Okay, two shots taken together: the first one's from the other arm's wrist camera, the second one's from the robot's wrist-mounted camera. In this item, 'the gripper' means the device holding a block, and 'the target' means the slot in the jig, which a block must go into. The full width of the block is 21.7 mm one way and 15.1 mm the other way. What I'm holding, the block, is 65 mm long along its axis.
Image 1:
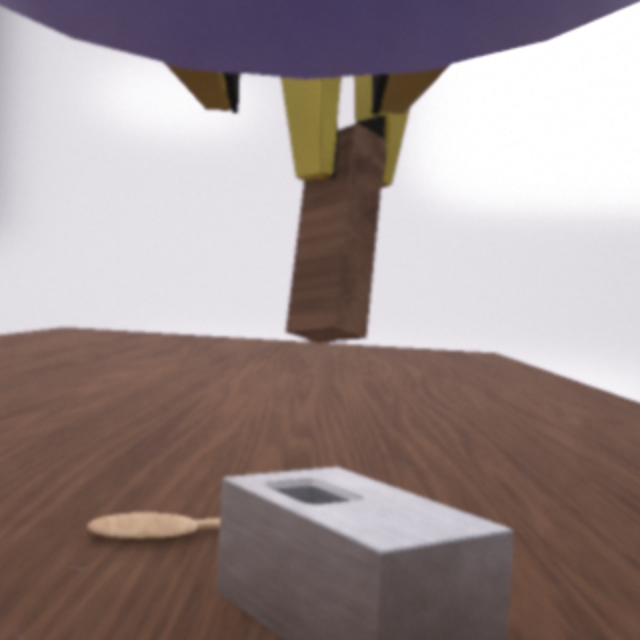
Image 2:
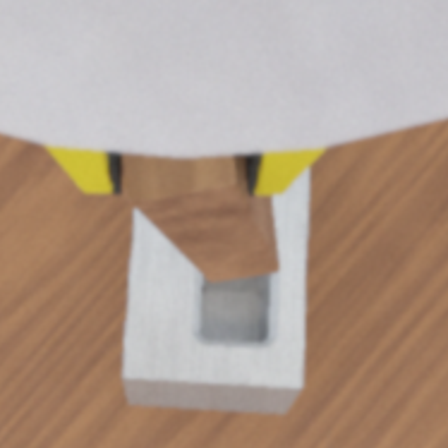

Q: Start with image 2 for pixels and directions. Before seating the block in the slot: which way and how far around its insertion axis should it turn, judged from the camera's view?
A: clockwise 8°
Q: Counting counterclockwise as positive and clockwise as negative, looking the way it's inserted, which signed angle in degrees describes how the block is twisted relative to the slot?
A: 8°
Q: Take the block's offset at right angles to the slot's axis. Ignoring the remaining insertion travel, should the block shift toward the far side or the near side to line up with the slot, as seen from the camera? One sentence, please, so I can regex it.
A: It should shift toward the far side.
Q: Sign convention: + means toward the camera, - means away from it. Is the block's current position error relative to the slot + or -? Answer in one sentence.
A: The error is +.
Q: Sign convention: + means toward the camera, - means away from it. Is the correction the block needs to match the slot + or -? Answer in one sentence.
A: The correction is -.
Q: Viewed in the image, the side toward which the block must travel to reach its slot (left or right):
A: Right
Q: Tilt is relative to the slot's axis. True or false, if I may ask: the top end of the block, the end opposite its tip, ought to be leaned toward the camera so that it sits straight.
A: False
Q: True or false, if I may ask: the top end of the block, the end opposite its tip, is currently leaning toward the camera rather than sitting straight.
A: True
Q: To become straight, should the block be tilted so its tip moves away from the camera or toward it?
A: It should be tilted so its tip moves toward the camera.
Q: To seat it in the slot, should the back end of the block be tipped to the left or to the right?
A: right
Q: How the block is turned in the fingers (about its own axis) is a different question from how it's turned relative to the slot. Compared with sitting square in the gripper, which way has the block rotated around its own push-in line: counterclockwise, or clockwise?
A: It has rotated counterclockwise, by 7 degrees.
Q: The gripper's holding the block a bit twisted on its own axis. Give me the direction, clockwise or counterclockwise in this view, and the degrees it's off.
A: Counterclockwise, 7°
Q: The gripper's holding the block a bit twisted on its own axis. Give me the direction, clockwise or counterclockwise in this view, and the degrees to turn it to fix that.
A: Clockwise, 7°
